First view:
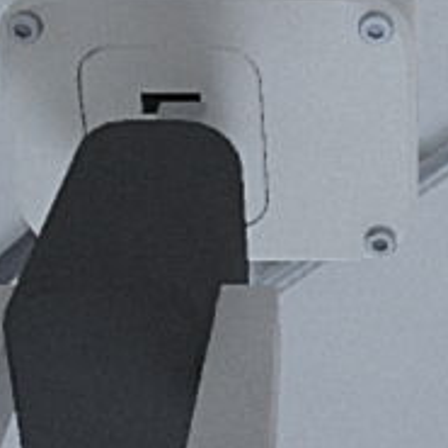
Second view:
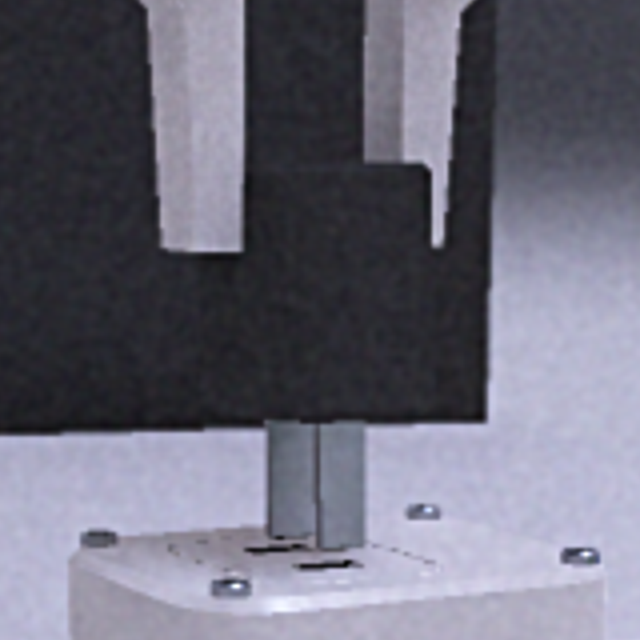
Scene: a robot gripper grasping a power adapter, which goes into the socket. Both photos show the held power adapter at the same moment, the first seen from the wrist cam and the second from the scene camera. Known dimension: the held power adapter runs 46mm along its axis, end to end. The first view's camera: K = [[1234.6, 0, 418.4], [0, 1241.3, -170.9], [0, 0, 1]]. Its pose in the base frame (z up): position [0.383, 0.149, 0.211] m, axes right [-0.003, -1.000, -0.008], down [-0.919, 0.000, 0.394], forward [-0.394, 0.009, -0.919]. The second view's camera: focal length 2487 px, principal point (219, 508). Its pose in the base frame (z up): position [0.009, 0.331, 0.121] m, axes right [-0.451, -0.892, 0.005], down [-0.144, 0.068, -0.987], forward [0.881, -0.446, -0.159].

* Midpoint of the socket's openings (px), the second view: (302, 557)
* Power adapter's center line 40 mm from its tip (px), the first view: (122, 356)
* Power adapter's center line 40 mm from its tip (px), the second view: (312, 217)

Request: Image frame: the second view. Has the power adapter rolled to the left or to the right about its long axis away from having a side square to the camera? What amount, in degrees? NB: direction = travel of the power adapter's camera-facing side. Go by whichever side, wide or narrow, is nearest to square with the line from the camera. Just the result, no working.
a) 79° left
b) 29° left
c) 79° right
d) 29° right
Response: d
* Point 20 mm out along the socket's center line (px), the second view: (303, 395)
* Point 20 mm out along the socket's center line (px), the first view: (145, 238)

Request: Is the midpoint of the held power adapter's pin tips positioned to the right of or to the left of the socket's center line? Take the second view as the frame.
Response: Right

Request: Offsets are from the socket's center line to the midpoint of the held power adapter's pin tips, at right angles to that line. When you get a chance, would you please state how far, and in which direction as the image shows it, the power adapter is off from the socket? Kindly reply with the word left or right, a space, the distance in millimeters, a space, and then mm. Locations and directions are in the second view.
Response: right 2 mm
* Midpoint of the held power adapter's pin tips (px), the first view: (187, 144)

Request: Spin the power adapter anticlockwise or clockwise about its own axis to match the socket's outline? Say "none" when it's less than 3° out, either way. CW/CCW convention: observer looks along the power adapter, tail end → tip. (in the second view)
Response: none

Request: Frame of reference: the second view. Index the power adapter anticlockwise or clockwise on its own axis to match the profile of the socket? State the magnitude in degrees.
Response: 0°
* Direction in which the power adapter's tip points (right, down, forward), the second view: [0.01, 0.99, 0.11]
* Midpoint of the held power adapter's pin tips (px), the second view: (315, 543)
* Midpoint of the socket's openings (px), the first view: (174, 140)

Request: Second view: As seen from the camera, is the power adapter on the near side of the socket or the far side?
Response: far

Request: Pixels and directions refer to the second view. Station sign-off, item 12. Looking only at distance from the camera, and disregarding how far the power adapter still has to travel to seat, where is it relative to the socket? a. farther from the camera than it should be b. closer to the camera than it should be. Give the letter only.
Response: a
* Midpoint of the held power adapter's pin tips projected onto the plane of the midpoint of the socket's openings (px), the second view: (315, 555)
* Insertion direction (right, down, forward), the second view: [0.00, 0.99, 0.16]

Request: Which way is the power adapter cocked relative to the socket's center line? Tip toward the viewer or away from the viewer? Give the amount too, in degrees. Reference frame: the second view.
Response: Toward, 3°

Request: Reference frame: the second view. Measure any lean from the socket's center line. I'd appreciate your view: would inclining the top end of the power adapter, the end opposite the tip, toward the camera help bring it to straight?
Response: Yes
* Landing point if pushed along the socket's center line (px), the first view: (189, 138)
